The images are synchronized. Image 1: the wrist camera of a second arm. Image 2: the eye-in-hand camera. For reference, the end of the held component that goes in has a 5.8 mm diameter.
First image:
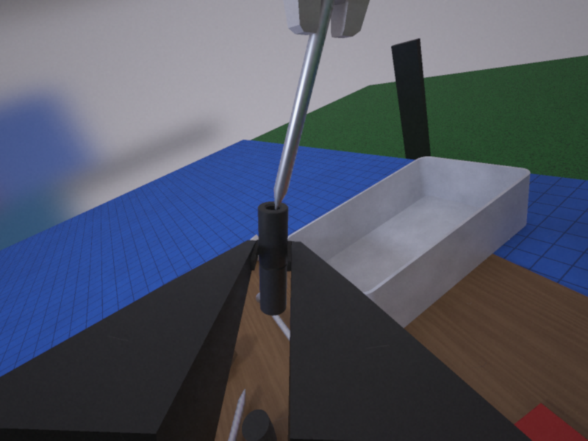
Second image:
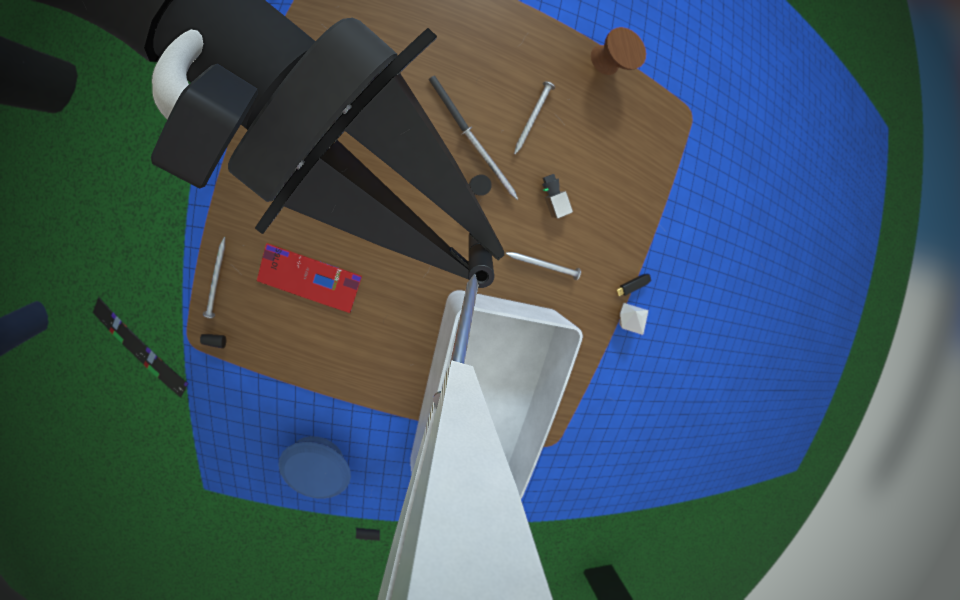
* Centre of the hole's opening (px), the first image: (273,206)
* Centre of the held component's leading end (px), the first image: (276,209)
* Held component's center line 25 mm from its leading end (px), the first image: (289,152)
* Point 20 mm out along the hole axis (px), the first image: (273,162)
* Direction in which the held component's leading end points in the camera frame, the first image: [-0.23, 0.90, 0.38]
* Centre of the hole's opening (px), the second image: (481,276)
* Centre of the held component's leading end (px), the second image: (474,274)
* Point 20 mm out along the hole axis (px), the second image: (482,296)
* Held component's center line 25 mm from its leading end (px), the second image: (468,306)
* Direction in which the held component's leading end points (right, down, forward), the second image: [0.11, -0.66, 0.75]
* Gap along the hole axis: 0.0 cm
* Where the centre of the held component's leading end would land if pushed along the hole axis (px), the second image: (474,274)
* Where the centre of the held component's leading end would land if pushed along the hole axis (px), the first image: (276,209)

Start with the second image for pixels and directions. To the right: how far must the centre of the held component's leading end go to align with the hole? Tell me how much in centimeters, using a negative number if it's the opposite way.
+0.3

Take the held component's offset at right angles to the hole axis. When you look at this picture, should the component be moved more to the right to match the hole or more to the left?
right

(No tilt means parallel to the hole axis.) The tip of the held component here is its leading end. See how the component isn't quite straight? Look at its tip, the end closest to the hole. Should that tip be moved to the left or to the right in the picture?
Left

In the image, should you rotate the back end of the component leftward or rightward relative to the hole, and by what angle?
Rightward, 8.0°

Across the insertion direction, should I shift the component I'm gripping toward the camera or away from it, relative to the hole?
I should shift it away from the camera.

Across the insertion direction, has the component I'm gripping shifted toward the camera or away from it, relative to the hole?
It has shifted toward the camera.

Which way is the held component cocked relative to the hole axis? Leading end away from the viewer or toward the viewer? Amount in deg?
9.6° toward

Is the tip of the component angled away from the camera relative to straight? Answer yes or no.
no

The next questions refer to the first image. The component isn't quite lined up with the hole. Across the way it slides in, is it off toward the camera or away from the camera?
toward
